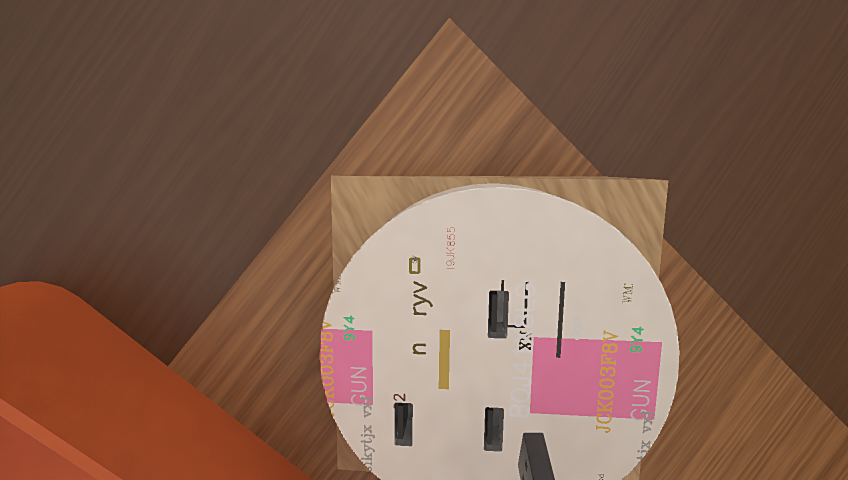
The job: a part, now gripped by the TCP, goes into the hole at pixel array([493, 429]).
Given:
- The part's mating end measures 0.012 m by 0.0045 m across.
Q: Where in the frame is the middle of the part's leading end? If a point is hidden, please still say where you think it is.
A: [530, 448]
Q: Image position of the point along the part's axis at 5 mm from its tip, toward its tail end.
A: [534, 469]
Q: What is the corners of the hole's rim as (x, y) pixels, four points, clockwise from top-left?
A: [485, 407], [504, 408], [502, 451], [483, 450]
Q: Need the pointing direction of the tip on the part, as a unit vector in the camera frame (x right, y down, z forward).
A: [0.00, -0.51, 0.86]
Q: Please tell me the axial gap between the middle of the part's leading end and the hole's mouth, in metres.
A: 0.0139
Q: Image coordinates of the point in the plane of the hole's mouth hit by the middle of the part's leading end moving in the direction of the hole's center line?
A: [522, 415]
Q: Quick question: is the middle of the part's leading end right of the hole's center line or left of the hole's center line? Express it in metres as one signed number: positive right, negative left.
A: 0.0078
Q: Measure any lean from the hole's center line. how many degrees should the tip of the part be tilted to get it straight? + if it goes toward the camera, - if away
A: -22°
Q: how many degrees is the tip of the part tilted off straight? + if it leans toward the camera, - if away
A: +22°
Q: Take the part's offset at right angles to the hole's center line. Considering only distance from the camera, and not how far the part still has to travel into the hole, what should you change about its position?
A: Move it farther from the camera
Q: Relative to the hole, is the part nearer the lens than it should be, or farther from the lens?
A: Nearer
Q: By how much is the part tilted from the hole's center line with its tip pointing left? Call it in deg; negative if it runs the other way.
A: 0
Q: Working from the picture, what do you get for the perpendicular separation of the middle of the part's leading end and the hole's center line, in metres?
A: 0.0083
